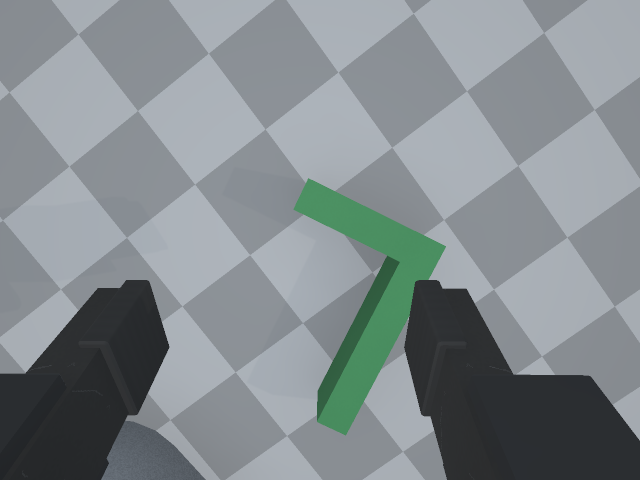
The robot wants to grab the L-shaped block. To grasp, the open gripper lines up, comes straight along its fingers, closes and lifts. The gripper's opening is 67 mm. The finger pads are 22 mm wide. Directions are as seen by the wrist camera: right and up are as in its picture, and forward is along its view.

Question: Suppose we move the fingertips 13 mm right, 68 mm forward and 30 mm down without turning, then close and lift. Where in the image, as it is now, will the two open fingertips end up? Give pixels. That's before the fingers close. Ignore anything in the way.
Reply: (255, 350) and (401, 350)

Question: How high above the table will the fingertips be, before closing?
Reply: 17 mm

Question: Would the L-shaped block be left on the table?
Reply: No

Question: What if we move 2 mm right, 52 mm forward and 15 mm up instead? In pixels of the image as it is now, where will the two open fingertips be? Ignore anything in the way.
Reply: (220, 252) and (382, 252)

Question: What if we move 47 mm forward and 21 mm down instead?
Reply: (212, 342) and (379, 343)

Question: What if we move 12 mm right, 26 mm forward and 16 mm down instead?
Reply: (230, 347) and (425, 347)

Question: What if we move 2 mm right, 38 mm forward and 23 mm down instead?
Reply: (209, 355) and (388, 356)

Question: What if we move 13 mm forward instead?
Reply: (179, 306) and (398, 306)

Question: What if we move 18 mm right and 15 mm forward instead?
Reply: (239, 305) and (454, 305)

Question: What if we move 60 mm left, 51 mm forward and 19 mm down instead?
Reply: (70, 335) and (232, 335)

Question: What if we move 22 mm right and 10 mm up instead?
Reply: (243, 277) and (491, 277)
